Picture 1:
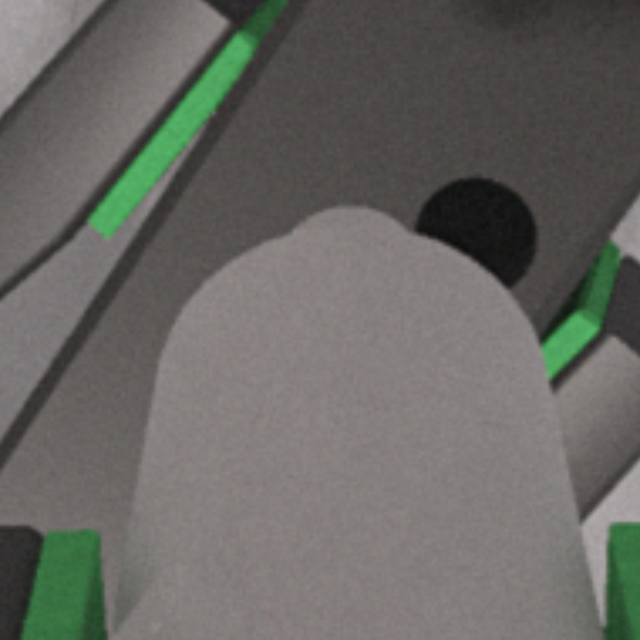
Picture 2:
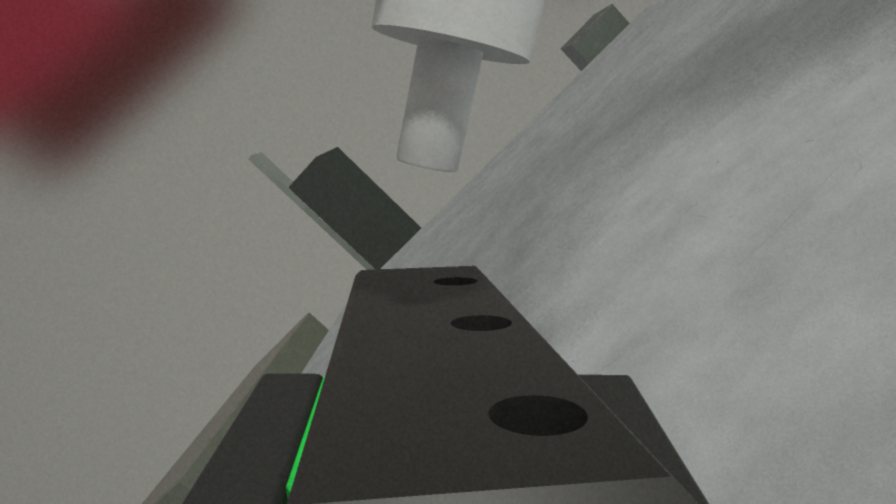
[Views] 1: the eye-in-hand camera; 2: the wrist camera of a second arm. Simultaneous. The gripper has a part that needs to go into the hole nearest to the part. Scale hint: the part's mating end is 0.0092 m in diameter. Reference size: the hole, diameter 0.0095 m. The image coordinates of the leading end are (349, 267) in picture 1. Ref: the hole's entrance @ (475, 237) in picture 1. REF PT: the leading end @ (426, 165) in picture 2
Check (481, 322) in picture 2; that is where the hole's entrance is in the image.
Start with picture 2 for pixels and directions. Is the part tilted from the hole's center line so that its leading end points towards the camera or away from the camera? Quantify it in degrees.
Away, 5.1°
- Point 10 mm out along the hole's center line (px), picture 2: (480, 258)
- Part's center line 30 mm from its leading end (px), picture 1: (354, 535)
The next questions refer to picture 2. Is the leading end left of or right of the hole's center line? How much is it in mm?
Left, 8 mm
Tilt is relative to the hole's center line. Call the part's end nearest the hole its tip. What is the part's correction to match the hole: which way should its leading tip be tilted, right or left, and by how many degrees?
Right, 13.2 degrees
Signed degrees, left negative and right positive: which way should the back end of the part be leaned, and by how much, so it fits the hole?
-13.2°
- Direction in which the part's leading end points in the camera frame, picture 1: [0.00, -0.36, 0.93]
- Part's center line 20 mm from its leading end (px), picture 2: (455, 23)
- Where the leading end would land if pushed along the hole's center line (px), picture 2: (431, 326)
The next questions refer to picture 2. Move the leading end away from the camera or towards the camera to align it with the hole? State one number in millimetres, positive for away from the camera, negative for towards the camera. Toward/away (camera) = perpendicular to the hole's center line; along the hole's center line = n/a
2
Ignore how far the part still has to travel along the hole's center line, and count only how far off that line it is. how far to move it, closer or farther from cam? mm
farther, 2 mm
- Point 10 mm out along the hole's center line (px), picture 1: (468, 270)
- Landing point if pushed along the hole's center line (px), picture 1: (386, 189)
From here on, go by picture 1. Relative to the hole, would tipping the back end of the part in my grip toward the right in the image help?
No
